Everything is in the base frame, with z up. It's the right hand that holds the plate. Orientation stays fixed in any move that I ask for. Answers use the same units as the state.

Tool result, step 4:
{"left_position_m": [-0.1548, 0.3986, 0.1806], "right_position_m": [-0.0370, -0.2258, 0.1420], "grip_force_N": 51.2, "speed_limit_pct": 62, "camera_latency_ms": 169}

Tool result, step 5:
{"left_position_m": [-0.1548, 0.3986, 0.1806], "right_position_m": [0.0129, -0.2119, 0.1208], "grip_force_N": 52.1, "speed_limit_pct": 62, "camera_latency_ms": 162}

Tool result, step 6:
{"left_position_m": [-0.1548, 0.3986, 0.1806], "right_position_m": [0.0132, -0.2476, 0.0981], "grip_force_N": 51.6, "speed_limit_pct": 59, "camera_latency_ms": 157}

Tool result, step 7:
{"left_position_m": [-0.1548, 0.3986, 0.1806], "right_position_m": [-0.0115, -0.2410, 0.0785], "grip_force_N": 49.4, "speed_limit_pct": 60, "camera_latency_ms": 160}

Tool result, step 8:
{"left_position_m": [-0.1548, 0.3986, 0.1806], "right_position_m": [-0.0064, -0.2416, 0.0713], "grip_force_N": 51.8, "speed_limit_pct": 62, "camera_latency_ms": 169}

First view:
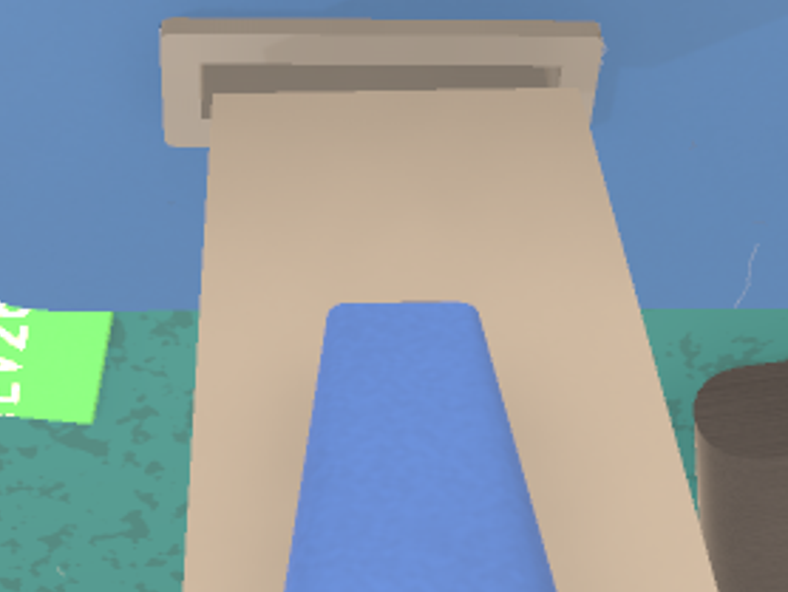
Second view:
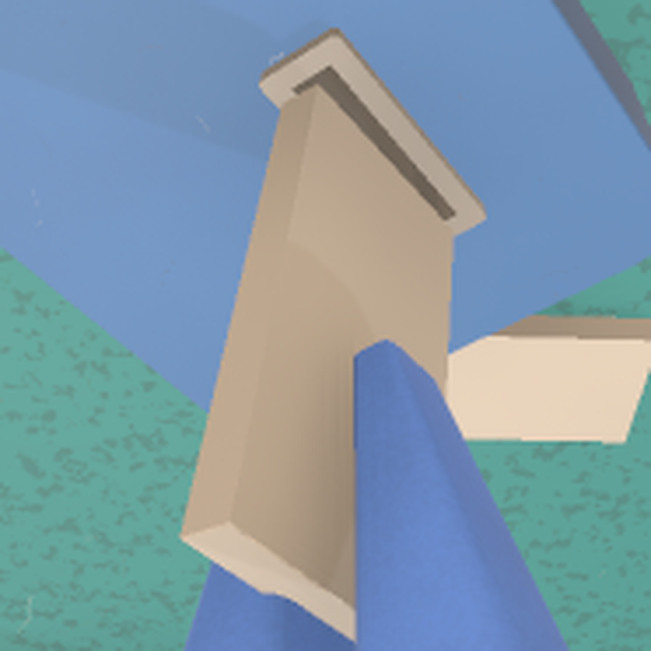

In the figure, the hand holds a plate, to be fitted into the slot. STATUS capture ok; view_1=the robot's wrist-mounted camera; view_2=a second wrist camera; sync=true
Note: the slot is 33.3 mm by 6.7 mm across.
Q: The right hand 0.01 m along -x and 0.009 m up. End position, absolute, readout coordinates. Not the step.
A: [-0.0164, -0.2416, 0.0803]
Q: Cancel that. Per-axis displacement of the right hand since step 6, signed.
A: [-0.0196, 0.0060, -0.0268]
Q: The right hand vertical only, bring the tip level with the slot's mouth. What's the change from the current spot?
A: [0.0000, 0.0000, -0.0043]
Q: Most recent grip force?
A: 51.8 N
